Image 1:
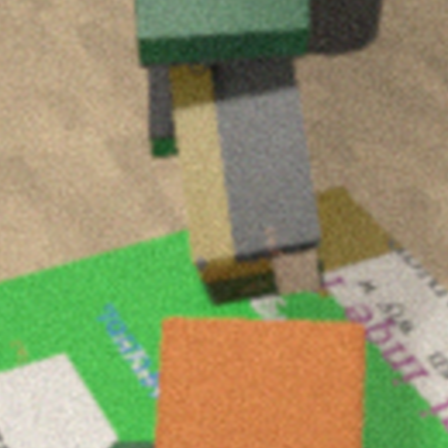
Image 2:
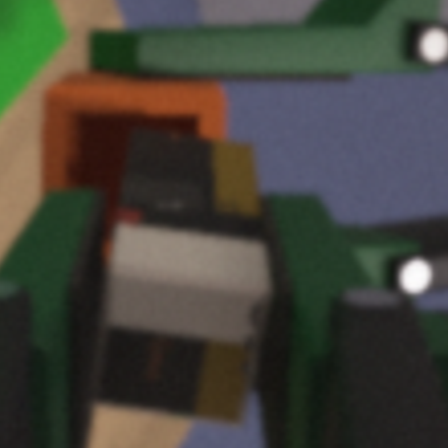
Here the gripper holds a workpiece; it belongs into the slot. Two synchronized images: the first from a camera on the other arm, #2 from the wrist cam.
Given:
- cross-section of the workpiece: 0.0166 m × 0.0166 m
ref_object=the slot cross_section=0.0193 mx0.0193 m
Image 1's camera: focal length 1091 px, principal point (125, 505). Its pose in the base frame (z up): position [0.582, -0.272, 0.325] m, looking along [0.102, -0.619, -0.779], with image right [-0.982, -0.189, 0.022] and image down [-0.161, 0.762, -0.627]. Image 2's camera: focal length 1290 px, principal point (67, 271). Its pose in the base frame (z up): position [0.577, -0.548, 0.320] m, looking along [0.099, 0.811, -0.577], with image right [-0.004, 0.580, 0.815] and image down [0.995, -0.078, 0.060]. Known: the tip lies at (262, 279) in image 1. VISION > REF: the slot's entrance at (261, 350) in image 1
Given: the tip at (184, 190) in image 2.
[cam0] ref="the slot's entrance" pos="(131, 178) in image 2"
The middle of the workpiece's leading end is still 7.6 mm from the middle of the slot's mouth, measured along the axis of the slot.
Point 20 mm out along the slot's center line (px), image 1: (268, 216)
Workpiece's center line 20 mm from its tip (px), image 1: (244, 144)
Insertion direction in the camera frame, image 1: [-0.06, 0.99, -0.15]
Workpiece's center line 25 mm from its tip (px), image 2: (181, 255)
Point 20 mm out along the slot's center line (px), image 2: (126, 199)
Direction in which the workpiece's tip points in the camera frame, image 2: [0.10, -0.37, 0.92]
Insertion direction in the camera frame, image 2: [0.08, -0.21, 0.97]
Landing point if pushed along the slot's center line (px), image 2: (183, 183)
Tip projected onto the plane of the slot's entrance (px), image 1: (260, 333)
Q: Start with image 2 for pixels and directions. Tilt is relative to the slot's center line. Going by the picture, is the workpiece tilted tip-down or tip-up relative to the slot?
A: tip-up
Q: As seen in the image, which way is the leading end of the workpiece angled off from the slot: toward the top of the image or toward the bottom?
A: top
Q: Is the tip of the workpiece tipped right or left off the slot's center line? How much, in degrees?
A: 1° right
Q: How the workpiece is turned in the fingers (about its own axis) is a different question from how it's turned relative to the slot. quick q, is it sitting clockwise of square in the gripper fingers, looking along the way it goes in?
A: yes
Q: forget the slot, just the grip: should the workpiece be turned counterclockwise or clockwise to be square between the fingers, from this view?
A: counterclockwise
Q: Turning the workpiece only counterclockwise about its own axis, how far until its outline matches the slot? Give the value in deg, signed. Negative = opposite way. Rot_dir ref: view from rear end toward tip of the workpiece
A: 6
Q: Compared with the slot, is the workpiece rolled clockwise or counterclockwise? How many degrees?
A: 6° clockwise
